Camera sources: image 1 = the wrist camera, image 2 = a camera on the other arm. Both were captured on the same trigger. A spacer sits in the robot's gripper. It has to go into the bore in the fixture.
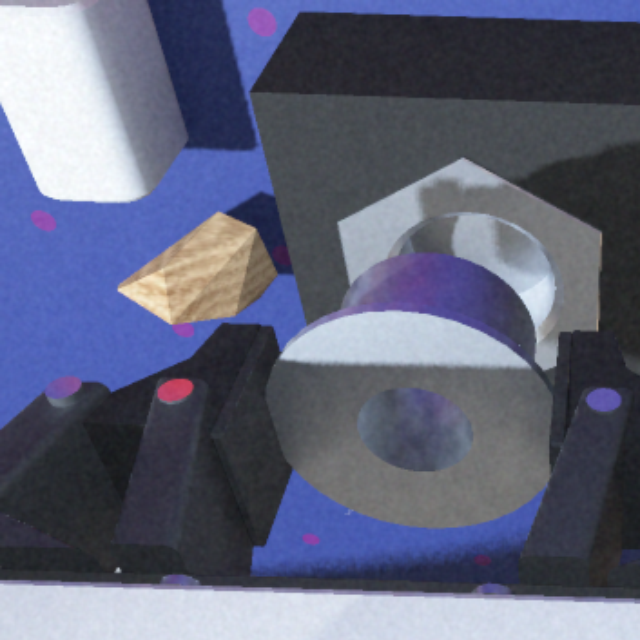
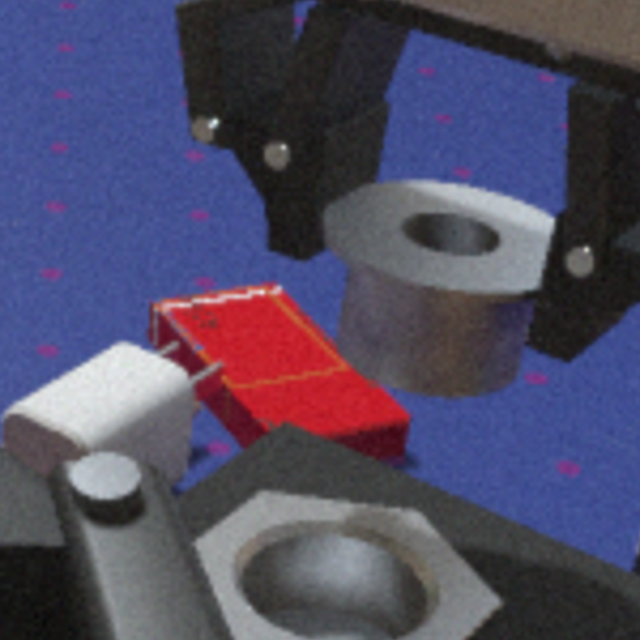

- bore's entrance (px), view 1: (474, 290)
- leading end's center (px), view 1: (438, 336)
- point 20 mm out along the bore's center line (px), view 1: (461, 352)
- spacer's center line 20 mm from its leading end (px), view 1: (418, 418)
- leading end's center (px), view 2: (427, 351)
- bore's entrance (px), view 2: (335, 580)
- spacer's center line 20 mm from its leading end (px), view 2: (448, 249)
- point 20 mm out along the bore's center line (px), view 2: (351, 489)
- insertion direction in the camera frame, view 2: [-0.06, 0.81, 0.58]
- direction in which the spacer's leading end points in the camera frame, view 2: [-0.08, 0.82, 0.56]
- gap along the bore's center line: 39.7 mm
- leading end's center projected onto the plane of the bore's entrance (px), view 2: (392, 533)
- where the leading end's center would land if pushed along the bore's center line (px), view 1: (468, 206)
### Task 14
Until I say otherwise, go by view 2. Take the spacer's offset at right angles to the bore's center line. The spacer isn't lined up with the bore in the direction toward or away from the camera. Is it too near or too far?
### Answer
Too far
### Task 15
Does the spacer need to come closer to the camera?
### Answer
Yes.
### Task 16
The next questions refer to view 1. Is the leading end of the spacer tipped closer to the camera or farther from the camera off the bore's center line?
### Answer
farther
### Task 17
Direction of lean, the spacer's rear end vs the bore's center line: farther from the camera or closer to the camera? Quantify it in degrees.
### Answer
closer, 2°
